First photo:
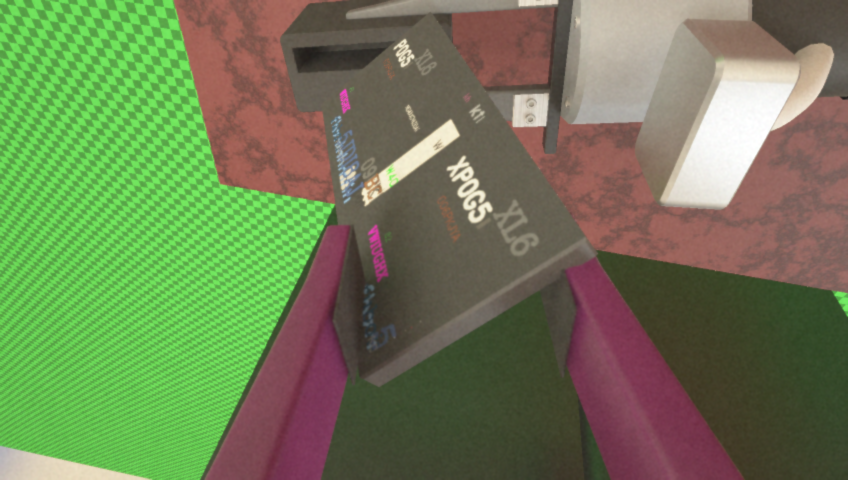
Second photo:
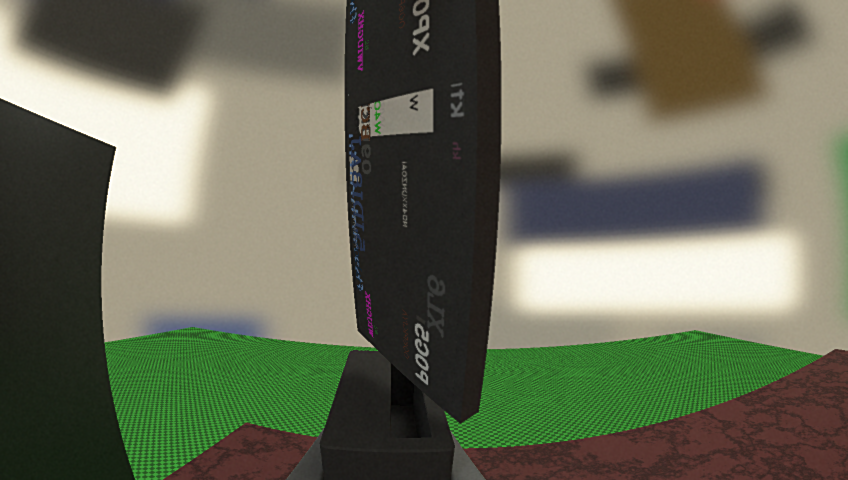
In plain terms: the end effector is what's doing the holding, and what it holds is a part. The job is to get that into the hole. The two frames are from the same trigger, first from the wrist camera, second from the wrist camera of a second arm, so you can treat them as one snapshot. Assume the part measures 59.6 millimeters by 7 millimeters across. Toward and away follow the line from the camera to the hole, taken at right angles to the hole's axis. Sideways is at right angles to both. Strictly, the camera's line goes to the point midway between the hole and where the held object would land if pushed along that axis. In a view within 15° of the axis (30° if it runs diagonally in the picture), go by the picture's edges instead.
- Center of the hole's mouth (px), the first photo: [365, 56]
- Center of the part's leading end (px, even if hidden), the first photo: [378, 65]
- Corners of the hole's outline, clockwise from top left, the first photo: [292, 48], [436, 38], [438, 64], [298, 73]
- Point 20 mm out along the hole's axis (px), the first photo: [358, 73]
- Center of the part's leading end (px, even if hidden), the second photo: [407, 368]
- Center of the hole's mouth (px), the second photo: [406, 386]
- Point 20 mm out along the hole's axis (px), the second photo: [408, 335]
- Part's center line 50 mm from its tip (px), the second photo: [404, 219]
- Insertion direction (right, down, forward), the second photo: [-0.05, 1.00, 0.04]
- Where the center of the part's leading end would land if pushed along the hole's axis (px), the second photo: [406, 396]
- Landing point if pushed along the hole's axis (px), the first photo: [381, 56]
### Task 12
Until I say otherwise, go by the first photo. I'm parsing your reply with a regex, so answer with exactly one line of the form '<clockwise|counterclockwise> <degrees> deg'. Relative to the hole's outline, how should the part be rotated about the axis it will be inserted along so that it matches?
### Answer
clockwise 32 deg
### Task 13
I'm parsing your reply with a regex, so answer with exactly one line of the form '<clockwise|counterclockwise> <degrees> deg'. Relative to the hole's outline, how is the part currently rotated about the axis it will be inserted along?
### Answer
counterclockwise 32 deg
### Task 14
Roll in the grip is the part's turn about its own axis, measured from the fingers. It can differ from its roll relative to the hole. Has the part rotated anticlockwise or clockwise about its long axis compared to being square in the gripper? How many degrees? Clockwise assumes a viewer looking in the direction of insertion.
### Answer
Anticlockwise, 31°
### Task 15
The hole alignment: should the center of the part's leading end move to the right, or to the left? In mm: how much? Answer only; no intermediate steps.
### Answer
Left, 6.6 mm
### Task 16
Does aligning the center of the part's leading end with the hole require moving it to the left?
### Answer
Yes
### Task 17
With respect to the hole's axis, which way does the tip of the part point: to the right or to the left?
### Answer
Left
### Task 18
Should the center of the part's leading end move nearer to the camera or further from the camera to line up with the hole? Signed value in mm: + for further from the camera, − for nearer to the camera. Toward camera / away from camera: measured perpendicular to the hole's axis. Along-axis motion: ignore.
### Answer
3.1
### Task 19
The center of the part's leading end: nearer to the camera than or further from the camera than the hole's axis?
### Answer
Nearer
